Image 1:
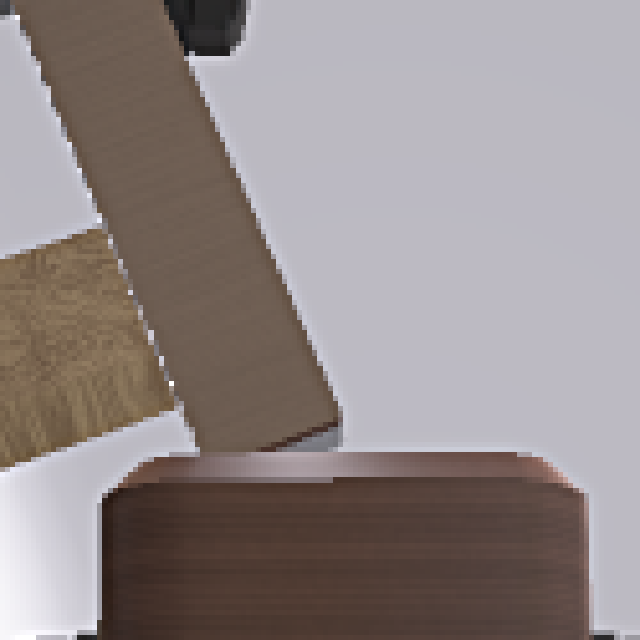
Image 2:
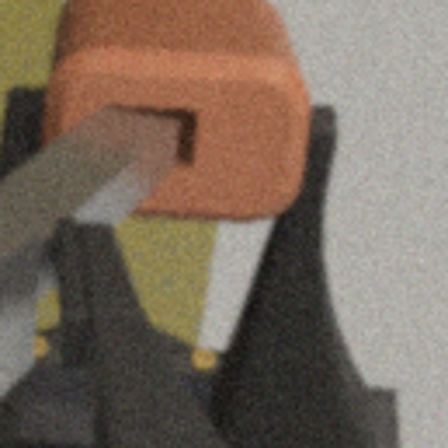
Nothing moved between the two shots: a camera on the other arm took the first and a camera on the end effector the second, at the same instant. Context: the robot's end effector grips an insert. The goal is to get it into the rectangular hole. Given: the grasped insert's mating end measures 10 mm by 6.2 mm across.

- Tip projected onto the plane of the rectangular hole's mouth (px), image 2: (138, 129)
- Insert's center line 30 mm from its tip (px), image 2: (31, 228)
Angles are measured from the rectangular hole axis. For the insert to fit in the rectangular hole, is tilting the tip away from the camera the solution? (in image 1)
Yes
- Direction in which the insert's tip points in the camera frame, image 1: [0.39, 0.90, -0.19]
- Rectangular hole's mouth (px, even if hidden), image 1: (299, 488)
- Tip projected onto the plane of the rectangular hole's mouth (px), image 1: (280, 491)
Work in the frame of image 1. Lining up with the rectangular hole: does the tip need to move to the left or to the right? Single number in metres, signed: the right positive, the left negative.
0.0013
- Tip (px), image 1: (280, 460)
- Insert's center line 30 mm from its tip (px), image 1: (123, 95)
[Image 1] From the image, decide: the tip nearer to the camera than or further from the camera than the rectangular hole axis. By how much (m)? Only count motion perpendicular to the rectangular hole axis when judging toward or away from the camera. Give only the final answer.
Further, 0.0009 m
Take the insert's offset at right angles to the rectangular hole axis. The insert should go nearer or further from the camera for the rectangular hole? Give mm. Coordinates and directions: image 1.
Nearer, 0.9 mm.
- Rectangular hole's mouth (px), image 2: (149, 136)
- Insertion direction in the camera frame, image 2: [0.08, -0.42, 0.91]
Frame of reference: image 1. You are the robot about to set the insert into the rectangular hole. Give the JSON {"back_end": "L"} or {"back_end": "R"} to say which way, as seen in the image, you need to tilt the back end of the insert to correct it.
{"back_end": "R"}
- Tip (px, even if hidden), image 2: (138, 136)
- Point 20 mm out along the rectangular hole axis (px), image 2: (152, 206)
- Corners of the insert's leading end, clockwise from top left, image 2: (105, 109), (176, 123), (172, 164), (102, 150)
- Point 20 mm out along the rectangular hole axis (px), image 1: (299, 217)
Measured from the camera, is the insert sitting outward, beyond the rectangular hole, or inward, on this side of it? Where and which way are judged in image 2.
Inward
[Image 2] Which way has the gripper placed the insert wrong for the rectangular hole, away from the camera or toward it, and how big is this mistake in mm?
Toward the camera, 1.0 mm.
